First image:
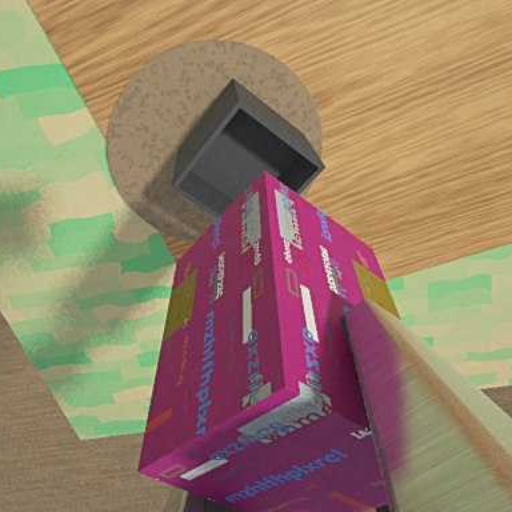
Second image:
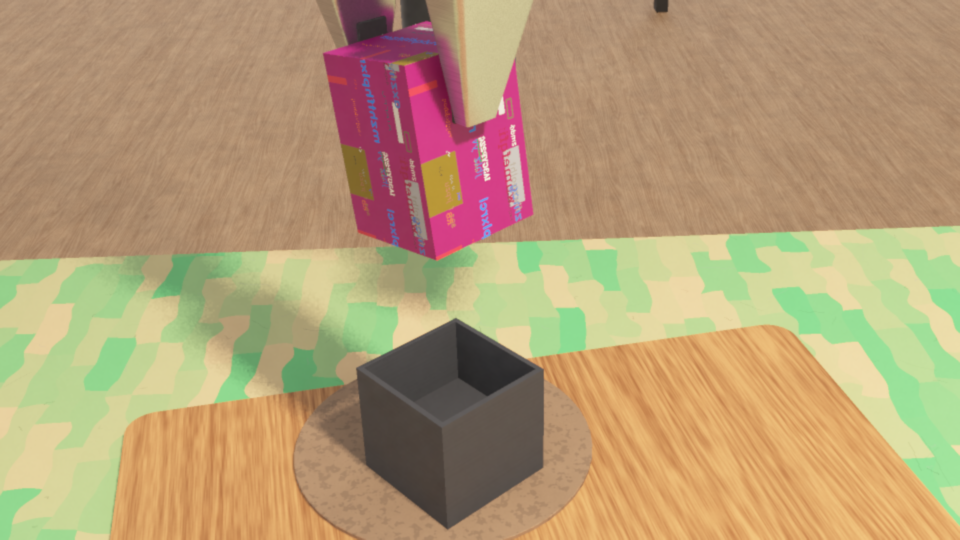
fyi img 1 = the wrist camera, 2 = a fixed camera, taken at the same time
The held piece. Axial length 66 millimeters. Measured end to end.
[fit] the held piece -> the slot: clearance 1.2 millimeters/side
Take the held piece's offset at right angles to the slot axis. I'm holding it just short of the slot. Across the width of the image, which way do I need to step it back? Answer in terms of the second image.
To the left.
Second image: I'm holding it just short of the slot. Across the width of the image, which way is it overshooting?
To the right.
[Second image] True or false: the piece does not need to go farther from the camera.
False
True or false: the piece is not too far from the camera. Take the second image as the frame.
True
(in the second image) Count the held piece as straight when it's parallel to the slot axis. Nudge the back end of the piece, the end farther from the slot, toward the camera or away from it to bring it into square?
Toward the camera
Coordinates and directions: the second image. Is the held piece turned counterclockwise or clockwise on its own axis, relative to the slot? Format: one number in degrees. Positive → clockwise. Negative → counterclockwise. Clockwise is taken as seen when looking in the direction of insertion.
0
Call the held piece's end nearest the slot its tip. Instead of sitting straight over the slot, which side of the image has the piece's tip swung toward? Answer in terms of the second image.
Right
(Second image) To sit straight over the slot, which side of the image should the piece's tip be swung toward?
Left
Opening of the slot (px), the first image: (247, 177)
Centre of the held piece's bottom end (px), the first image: (270, 253)
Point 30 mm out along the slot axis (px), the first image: (253, 207)
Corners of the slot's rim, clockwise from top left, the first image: (239, 107), (319, 168), (253, 236), (177, 186)
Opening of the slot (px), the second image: (449, 368)
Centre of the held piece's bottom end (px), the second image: (444, 223)
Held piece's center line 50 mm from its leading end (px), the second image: (423, 88)
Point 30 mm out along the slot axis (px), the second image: (446, 303)
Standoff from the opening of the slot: 65 mm
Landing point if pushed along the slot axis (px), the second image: (452, 371)
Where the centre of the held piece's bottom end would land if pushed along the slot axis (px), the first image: (251, 174)
